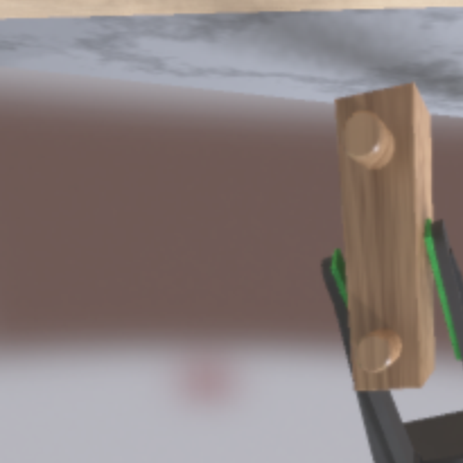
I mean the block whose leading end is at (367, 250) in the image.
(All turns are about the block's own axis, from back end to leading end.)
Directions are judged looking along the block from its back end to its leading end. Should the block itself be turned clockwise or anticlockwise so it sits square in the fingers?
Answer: clockwise
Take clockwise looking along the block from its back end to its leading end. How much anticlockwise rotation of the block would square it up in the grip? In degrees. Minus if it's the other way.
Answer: -11
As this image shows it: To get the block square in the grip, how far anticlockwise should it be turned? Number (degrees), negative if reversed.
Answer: 11
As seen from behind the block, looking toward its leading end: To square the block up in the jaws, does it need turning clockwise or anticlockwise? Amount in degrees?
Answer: clockwise, 11°
